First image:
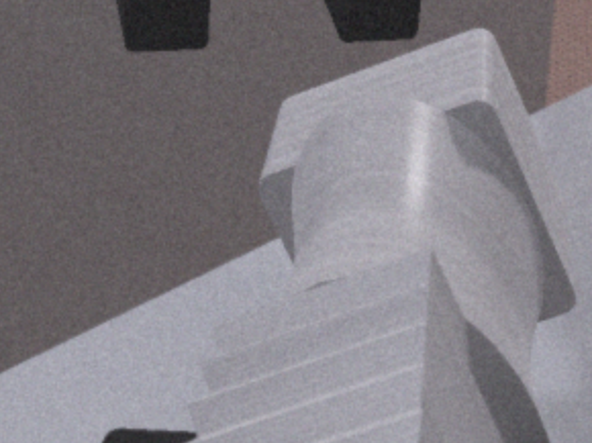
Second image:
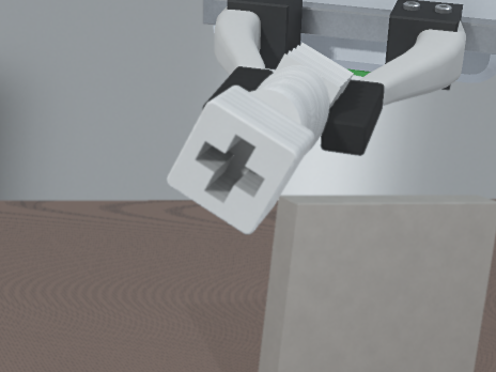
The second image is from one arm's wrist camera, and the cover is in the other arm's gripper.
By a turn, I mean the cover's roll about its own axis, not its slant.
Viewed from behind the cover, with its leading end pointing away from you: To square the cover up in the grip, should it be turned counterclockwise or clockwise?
clockwise
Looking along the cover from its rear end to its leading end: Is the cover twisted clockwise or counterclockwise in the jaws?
counterclockwise
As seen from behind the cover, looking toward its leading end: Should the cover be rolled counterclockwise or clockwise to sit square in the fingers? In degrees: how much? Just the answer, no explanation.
clockwise, 25 degrees
